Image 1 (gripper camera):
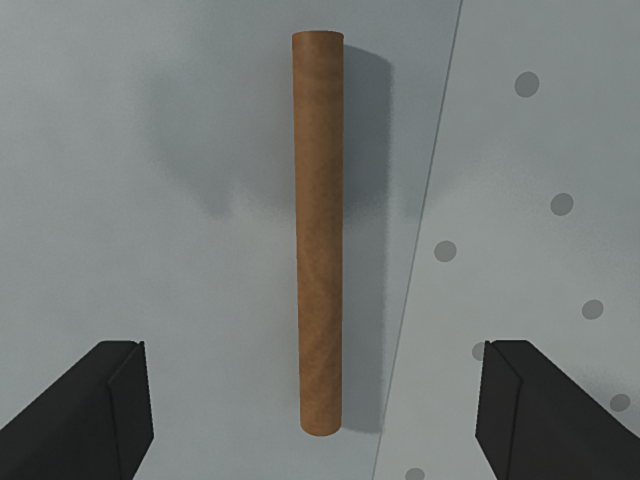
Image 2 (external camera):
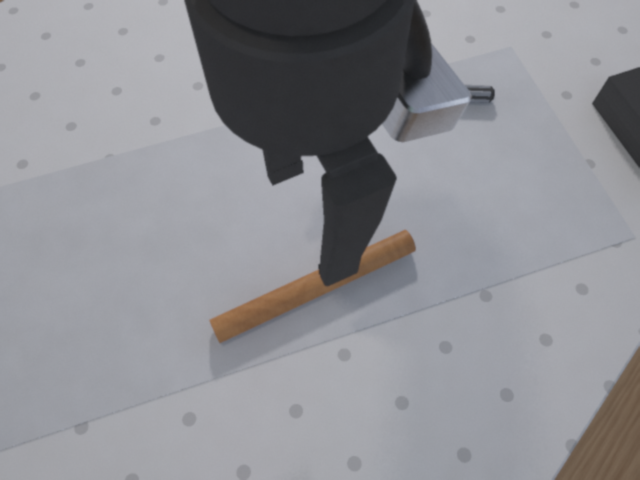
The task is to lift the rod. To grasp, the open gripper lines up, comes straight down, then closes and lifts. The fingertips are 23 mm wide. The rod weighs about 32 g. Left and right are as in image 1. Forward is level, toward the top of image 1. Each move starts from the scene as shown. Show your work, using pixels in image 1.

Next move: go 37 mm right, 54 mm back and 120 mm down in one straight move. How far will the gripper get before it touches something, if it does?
Path of the gripper's tip: [315, 390] to [390, 347]
Height above the table: 114 mm to -6 mm
After 111 mm, a finger hits the rod at [304, 328].
Answer: About 111 mm

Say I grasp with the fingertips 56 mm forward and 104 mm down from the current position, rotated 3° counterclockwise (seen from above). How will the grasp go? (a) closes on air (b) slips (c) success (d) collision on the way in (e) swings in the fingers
Open fingertips: [228, 122] and [399, 114]
Their height above the table: 10 mm
Way in: clear.
The fingers overlap it by 10 mm from their tips.
Width at the pads: 19 mm
Once gripped, the pads press on it about 5° from head-on.
Weight: about 32 g
Center of mass: [319, 250], 56 mm horizontally from the middle of where it's gripped
The pads can hold that.
Answer: c

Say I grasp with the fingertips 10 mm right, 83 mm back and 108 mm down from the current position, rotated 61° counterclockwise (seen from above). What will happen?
Open fingertips: [302, 465] and [372, 358]
Their height above the table: 6 mm
Way in: clear.
The fingers overlap it by 14 mm from their tips.
They meet a corner or a slope.
That's too steep for friction to hold.
Answer: It slips out as the fingers close.

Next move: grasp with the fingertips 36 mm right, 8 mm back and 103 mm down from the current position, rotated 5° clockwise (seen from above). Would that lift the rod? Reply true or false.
Open fingertips: [320, 264] and [476, 276]
Their height above the table: 11 mm
Way in: a finger hits the rod at [319, 257].
Answer: false

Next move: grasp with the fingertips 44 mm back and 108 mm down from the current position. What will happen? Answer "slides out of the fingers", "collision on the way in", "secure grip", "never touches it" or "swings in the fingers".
Open fingertips: [242, 341] and [390, 340]
Their height above the table: 6 mm
Way in: clear.
The fingers overlap it by 14 mm from their tips.
Width at the pads: 19 mm
Once gripped, the pads press on it head-on.
Weight: about 32 g
Center of mass: [319, 250], 45 mm horizontally from the middle of where it's gripped
The pads can hold that.
Answer: secure grip

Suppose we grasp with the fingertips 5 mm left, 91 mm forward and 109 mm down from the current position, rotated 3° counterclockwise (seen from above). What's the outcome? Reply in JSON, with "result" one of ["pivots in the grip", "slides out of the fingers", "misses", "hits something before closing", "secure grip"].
Open fingertips: [216, 31] and [390, 21]
Their height above the table: 5 mm
Way in: clear.
The fingers overlap it by 15 mm from their tips.
Width at the pads: 19 mm
Once gripped, the pads press on it head-on.
Weight: about 32 g
Center of mass: [319, 250], 84 mm horizontally from the middle of where it's gripped
The pads can hold that.
Answer: {"result": "secure grip"}

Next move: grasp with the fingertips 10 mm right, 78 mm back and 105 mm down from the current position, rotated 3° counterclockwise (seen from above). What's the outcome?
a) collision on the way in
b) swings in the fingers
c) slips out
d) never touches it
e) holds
Open fingertips: [264, 411] and [407, 403]
Their height above the table: 9 mm
Way in: clear.
The fingers overlap it by 11 mm from their tips.
Width at the pads: 19 mm
Once gripped, the pads press on it head-on.
Weight: about 32 g
Center of mass: [319, 250], 79 mm horizontally from the middle of where it's gripped
The pads can hold that.
Answer: e

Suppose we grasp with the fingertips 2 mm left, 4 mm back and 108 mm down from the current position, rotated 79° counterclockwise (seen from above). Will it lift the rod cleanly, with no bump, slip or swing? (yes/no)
Open fingertips: [296, 328] and [325, 182]
Their height above the table: 6 mm
Way in: a finger hits the rod at [319, 183].
Answer: no
